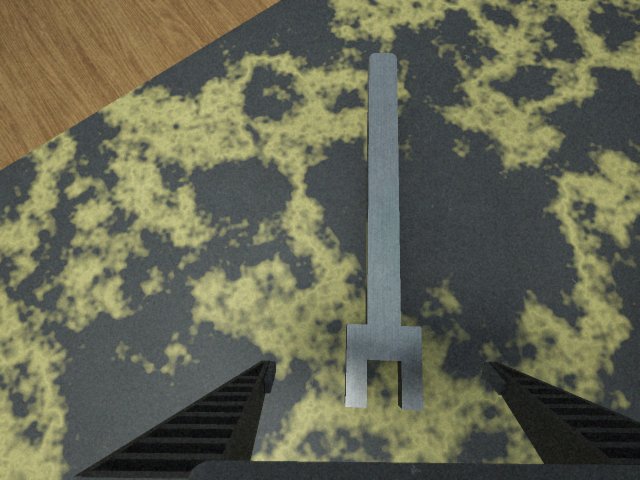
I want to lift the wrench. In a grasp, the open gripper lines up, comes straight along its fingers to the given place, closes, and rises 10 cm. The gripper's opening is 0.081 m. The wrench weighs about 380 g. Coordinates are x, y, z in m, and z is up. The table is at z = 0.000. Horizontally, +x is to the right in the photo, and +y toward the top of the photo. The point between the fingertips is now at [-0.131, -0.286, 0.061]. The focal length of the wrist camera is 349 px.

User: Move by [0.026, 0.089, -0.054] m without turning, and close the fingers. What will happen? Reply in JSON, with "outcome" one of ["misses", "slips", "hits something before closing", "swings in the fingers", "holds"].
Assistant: {"outcome": "holds"}

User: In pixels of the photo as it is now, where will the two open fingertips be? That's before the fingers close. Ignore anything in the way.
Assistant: [335, 201] and [469, 200]

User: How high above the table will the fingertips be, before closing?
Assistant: 0.008 m
